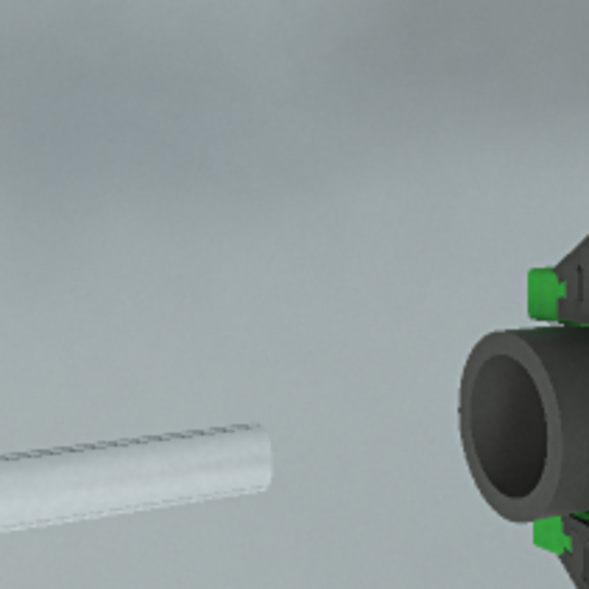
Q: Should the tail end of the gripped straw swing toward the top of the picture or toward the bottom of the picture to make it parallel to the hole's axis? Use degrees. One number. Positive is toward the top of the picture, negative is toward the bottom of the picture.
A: 0
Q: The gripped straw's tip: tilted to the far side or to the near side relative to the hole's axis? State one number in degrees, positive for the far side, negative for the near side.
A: 0
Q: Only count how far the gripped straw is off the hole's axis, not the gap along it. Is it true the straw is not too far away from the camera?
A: No
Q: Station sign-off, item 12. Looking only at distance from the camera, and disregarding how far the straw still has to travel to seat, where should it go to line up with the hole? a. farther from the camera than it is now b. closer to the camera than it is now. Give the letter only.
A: b
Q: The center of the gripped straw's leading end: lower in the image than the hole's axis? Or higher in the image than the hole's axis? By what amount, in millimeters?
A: 0.5 mm higher
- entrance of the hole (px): (506, 425)
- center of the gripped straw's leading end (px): (259, 456)
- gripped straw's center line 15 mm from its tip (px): (106, 478)
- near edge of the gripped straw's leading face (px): (271, 454)
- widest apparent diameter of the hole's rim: 145 px
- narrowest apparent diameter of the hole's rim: 75 px
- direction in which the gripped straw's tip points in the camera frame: [0.85, 0.00, 0.52]
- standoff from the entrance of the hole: 27.8 mm
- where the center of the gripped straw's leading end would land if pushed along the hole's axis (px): (495, 422)
